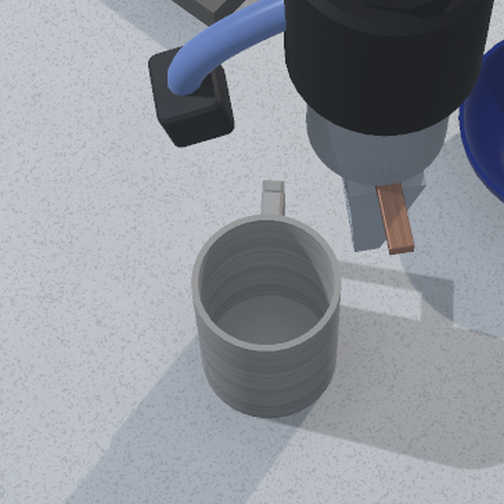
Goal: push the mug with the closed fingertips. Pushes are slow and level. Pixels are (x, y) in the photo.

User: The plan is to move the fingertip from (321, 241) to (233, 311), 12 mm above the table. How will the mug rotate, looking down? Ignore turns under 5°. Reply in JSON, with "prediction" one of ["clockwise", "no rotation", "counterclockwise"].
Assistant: {"prediction": "counterclockwise"}
